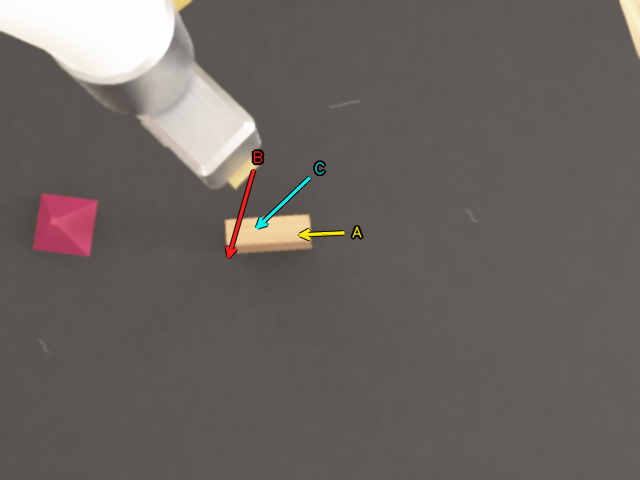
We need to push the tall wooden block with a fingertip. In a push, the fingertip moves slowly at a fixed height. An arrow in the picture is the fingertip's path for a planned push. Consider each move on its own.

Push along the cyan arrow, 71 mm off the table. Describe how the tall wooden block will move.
It starts to tip over.

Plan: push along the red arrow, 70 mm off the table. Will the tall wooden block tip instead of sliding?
Yes.

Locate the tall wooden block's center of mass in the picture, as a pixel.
(271, 235)
